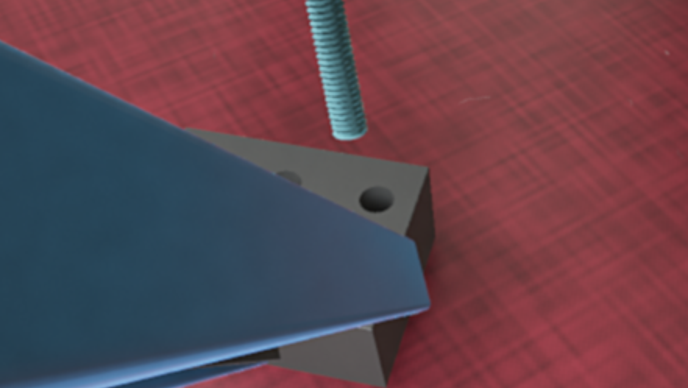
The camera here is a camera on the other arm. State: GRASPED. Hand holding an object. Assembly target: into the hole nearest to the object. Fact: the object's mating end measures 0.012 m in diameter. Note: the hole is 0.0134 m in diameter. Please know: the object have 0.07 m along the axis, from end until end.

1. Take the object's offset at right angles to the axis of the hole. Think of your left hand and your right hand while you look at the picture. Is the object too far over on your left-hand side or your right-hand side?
It's too far over on the left-hand side.

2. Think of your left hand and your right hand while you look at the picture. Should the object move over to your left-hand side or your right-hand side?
It should move over to the right-hand side.

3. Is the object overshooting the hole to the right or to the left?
left

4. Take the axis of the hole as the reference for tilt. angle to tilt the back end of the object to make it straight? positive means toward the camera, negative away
+22°

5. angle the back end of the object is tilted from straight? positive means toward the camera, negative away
-22°

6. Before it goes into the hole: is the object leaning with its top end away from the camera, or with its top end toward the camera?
away
